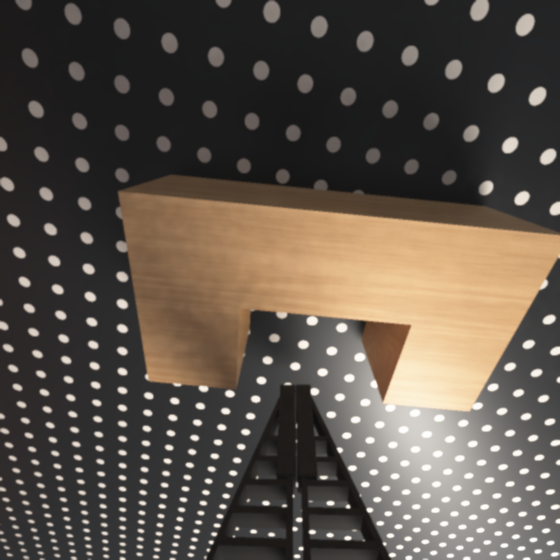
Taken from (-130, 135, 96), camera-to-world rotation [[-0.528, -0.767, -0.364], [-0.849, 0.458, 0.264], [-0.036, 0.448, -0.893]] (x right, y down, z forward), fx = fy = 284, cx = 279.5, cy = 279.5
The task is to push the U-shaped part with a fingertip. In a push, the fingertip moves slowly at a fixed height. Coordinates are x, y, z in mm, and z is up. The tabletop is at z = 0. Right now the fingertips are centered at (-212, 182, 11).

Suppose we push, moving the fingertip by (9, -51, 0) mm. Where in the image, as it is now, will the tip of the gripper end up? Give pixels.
(405, 327)

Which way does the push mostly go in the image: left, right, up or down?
right

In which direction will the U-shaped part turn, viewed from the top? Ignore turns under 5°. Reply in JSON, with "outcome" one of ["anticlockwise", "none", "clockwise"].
{"outcome": "anticlockwise"}

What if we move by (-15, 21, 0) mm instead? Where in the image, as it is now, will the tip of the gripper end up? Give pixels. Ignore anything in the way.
(273, 429)
